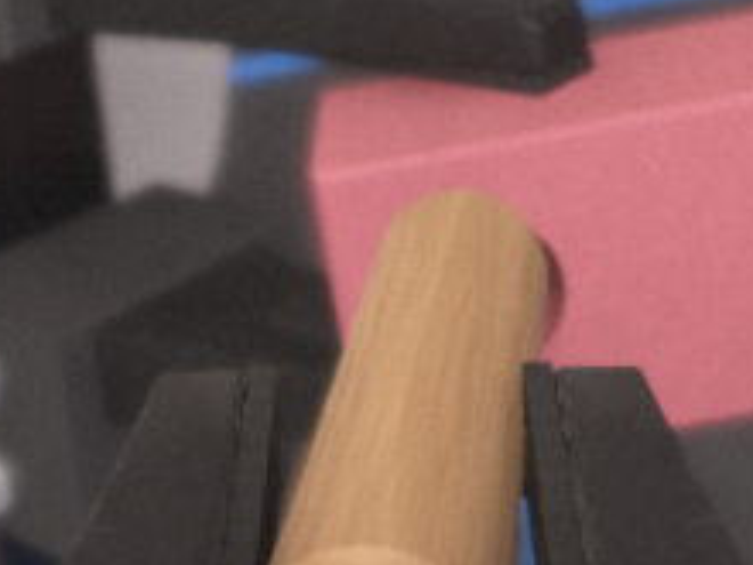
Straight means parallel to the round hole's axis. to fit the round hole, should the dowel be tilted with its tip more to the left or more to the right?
left

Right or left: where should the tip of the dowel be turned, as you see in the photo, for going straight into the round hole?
left

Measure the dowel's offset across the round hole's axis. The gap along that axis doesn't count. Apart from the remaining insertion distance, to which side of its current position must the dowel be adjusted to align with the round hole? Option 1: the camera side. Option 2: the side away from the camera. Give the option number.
2

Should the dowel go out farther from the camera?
Yes

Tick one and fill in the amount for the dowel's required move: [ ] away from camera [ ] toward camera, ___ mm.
Away from camera, 4.4 mm

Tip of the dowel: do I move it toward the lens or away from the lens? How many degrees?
Away from the lens, 2°

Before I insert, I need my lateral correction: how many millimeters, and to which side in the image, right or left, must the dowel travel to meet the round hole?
0.9 mm, right

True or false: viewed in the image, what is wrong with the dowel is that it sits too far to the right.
False
